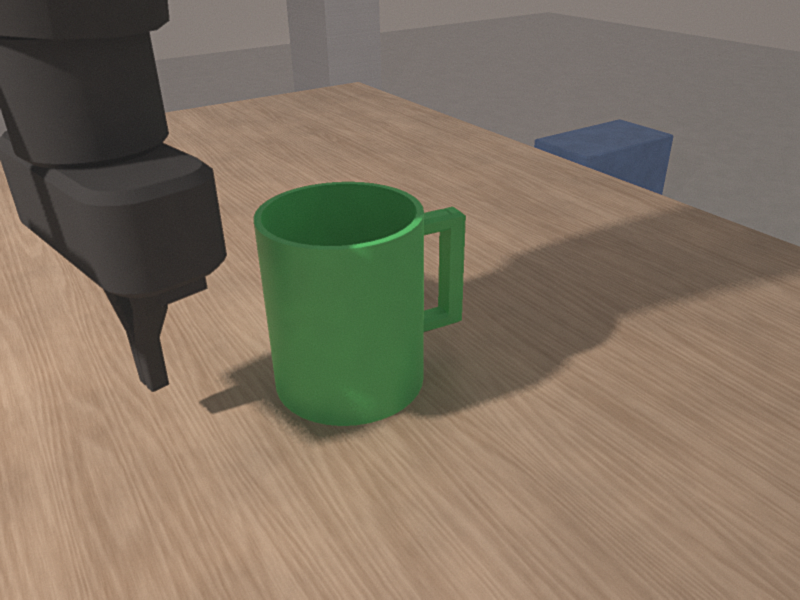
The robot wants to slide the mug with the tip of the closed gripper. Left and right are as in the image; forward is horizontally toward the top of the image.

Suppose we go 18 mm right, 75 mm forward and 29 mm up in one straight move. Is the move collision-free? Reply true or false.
true
